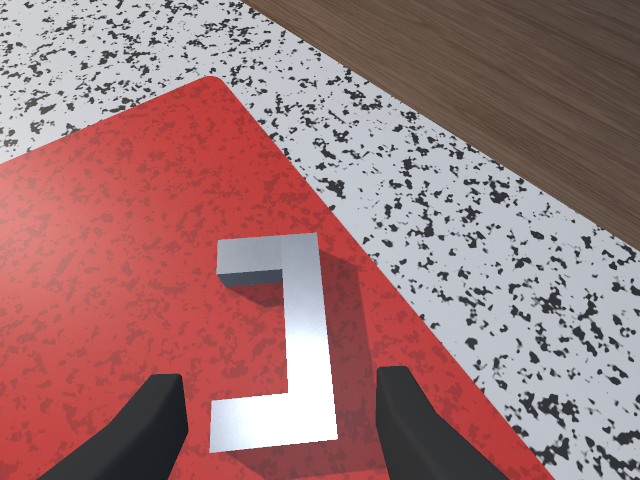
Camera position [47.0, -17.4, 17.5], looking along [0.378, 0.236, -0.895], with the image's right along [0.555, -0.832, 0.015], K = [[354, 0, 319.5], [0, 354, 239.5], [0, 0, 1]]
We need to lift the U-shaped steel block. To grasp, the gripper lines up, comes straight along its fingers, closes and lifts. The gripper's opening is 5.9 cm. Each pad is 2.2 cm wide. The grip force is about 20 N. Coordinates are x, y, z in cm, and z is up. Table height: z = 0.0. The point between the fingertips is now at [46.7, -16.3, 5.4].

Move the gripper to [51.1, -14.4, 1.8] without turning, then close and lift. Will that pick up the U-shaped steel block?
Yes.

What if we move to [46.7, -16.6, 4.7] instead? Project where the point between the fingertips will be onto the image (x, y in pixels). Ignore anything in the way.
[289, 406]

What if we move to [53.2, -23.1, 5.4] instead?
[562, 348]

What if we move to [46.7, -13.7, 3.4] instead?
[230, 360]

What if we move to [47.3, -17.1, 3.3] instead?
[312, 402]
